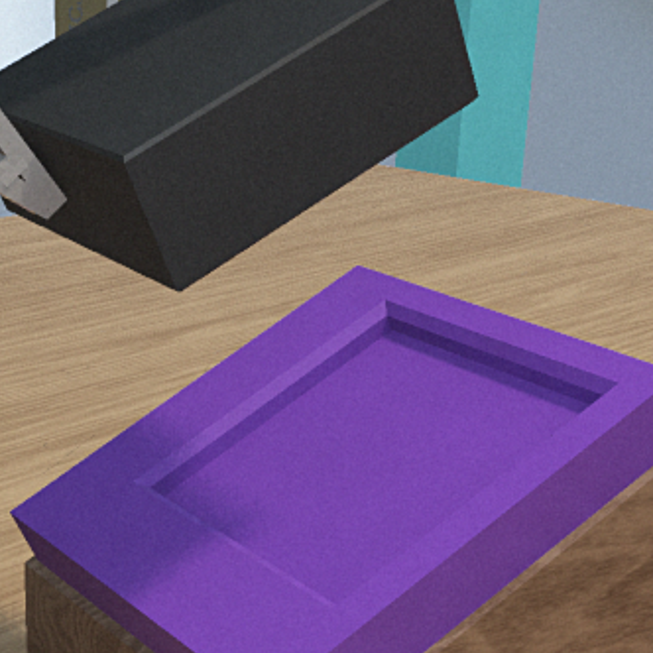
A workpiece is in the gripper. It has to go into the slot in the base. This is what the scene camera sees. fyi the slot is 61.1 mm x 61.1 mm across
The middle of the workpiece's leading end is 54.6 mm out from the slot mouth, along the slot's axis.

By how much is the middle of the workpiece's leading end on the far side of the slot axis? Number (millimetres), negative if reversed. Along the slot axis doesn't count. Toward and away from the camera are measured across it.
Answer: 7
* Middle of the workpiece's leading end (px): (230, 159)
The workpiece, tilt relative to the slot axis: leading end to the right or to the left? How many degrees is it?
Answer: Left, 1 degree
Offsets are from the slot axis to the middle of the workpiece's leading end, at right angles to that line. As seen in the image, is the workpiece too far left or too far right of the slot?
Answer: Too far left
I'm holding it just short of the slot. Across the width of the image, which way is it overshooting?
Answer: To the left.
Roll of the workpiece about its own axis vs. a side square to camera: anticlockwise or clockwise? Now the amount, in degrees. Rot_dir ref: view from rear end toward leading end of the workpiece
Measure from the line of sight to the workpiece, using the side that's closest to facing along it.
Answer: Anticlockwise, 26 degrees
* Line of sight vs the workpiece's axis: 67 degrees
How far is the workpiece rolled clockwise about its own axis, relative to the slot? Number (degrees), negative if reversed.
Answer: 1
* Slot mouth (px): (361, 435)
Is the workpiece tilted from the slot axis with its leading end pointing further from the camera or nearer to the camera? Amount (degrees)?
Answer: Further, 1 degree
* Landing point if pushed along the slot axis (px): (336, 424)
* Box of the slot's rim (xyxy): [145, 307, 602, 596]
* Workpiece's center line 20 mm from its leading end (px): (188, 44)
